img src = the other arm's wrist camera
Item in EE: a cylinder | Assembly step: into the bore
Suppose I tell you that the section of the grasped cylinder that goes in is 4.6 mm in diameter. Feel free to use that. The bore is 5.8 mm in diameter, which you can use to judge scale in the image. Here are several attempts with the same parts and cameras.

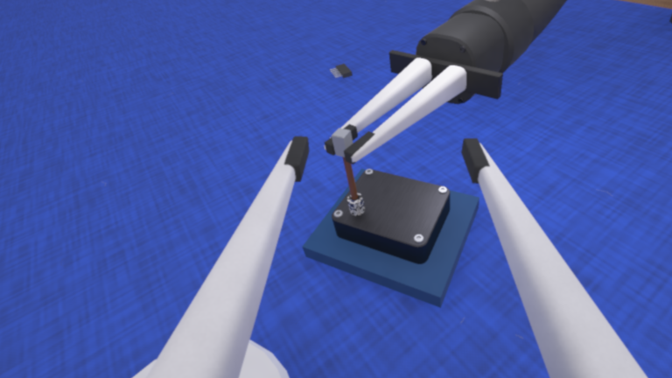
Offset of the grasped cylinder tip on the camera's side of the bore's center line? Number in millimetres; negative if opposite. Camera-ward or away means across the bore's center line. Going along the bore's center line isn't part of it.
0.0

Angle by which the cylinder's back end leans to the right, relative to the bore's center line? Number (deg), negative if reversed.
0

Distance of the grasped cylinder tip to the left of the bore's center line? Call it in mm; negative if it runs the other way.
0.0

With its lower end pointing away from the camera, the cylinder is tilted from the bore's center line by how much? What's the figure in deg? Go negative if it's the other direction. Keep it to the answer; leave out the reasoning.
0

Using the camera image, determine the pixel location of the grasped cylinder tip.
(354, 197)

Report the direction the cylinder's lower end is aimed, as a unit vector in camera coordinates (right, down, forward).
[0.11, 0.77, 0.62]

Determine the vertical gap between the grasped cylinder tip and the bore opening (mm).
0.1

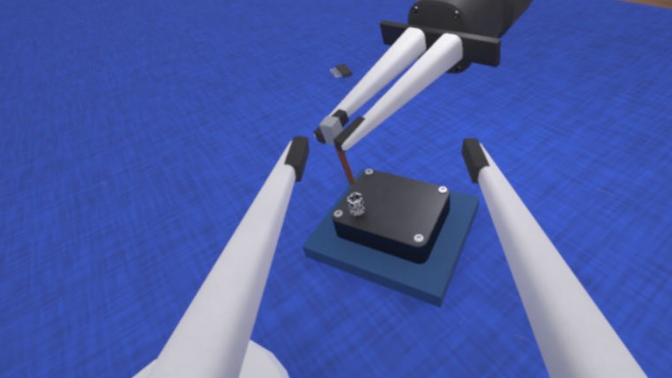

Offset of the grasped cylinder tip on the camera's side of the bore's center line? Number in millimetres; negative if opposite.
-2.1

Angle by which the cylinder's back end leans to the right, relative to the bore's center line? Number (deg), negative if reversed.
-6

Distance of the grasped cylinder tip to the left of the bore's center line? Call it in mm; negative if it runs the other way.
-0.4

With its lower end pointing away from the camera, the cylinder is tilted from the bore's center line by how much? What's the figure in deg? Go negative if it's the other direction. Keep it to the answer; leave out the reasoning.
5

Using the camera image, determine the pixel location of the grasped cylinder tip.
(352, 183)

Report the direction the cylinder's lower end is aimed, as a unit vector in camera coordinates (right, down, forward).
[0.19, 0.69, 0.69]

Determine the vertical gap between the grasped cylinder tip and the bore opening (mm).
12.1

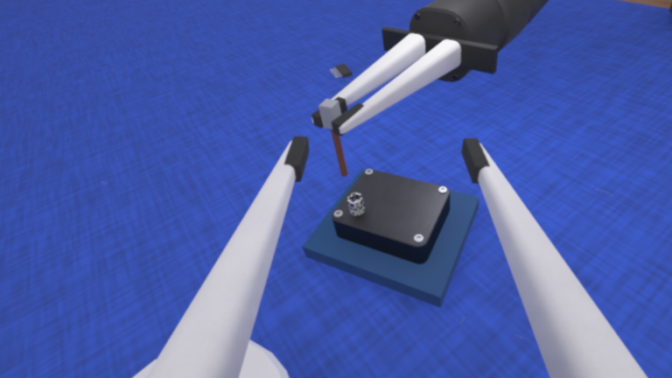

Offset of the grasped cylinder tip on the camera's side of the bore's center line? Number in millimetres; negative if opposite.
-3.8

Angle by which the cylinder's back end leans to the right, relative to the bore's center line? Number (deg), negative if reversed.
0

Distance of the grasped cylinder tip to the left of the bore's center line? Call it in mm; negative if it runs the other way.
3.4

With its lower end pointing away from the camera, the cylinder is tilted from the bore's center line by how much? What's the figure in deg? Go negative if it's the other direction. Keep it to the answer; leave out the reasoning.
0

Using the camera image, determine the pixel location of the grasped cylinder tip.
(344, 174)

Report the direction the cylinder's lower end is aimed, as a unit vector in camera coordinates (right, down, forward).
[0.11, 0.78, 0.62]

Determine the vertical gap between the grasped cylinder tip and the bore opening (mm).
19.4

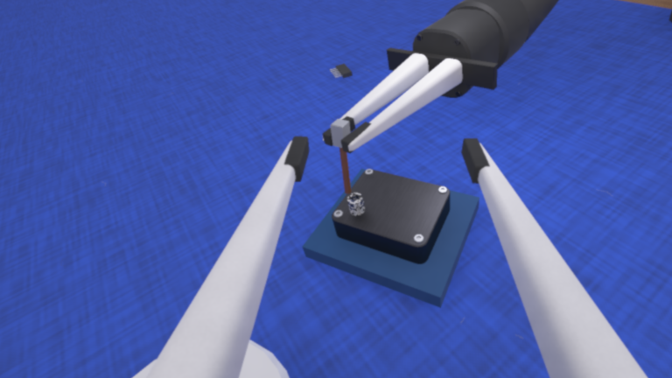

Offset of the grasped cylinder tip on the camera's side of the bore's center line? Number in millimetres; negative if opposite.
-5.0

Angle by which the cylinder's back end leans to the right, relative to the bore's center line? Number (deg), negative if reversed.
5

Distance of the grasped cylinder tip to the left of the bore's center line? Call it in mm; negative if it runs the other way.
3.8

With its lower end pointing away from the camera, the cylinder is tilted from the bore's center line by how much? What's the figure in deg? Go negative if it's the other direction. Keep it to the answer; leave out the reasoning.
-4

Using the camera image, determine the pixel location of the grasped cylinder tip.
(348, 192)

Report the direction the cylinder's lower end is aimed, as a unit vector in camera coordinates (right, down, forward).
[0.04, 0.83, 0.56]

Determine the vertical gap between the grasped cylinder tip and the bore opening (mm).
2.0

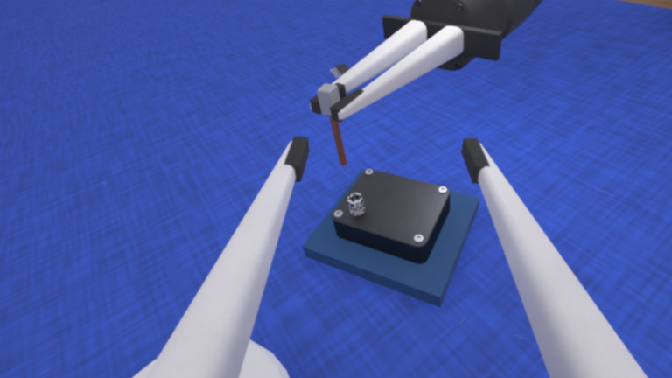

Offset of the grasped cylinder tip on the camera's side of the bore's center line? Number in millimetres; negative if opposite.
-2.3

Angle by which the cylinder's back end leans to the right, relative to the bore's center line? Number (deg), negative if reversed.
0

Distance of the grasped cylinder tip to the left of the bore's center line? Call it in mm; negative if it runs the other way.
2.4

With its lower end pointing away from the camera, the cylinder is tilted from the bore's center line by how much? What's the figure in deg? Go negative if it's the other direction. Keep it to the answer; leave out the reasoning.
0

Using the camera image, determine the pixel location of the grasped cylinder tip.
(343, 163)

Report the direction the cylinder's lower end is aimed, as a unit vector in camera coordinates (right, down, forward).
[0.11, 0.77, 0.62]

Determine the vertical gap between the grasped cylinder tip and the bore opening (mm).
29.9

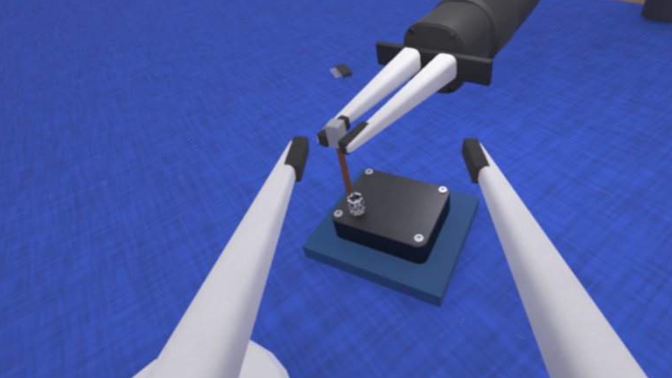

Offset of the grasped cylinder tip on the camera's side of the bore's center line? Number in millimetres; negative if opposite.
2.2

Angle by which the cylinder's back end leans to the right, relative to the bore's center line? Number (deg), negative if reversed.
0

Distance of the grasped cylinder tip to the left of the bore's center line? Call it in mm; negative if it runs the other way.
2.6

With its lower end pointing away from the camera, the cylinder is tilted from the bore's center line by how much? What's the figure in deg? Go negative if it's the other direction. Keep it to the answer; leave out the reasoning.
0

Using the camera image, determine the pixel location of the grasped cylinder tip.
(349, 191)

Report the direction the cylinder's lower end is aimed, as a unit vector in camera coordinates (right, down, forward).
[0.11, 0.77, 0.62]

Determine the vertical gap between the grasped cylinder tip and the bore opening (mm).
9.3
